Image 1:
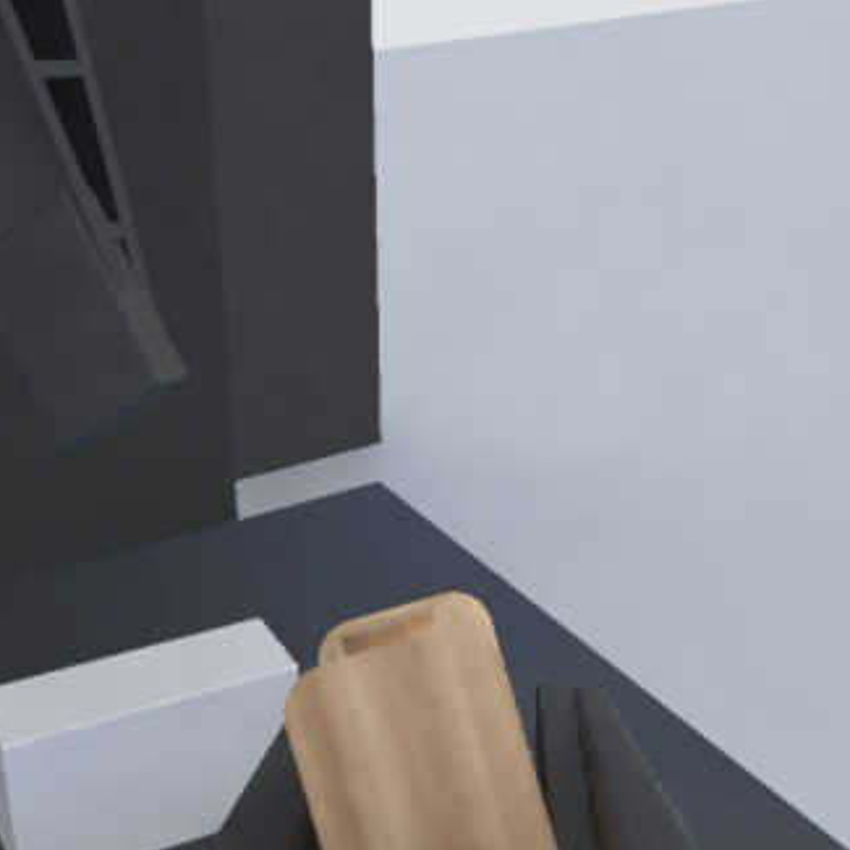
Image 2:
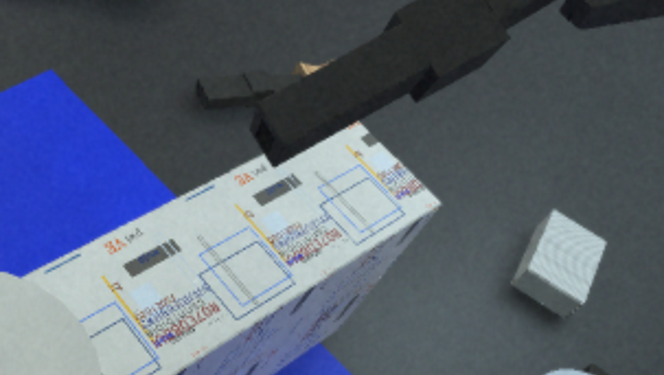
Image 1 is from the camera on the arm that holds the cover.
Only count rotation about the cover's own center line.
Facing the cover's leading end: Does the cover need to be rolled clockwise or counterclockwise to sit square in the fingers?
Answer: counterclockwise
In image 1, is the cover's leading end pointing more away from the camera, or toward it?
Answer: away
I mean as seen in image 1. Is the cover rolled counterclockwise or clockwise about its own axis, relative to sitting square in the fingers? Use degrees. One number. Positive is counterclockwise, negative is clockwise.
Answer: 16
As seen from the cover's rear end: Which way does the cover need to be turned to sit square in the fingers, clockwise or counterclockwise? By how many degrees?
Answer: clockwise, 16°
